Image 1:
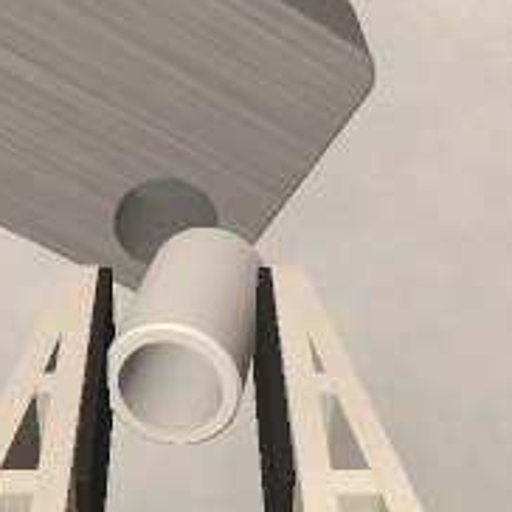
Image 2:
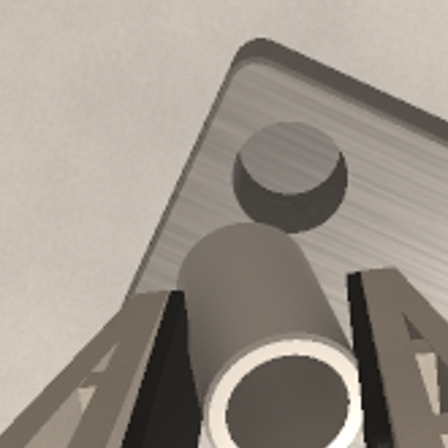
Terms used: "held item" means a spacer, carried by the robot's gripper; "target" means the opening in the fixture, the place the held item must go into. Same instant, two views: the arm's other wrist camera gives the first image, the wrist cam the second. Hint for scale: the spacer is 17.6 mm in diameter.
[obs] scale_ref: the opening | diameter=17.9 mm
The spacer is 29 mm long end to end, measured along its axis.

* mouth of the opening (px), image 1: [166, 224]
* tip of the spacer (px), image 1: [209, 282]
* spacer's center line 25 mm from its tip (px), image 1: [176, 371]
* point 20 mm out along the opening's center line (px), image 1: [164, 292]
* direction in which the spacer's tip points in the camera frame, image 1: [0.19, -0.48, 0.86]
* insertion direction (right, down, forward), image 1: [0.00, -0.60, 0.80]
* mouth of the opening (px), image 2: [289, 178]
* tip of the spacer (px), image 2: [244, 284]
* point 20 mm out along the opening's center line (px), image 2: [290, 215]
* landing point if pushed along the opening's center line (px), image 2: [251, 223]
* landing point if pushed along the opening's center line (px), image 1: [206, 191]
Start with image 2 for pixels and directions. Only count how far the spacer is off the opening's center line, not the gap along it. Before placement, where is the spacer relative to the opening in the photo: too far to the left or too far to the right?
It's too far to the left.
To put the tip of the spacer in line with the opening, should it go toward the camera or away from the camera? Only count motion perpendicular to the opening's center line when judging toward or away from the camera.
toward
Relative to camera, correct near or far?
Near
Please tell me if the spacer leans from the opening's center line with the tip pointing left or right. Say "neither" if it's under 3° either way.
left
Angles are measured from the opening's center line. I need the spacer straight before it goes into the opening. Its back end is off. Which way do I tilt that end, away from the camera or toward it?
Toward the camera.
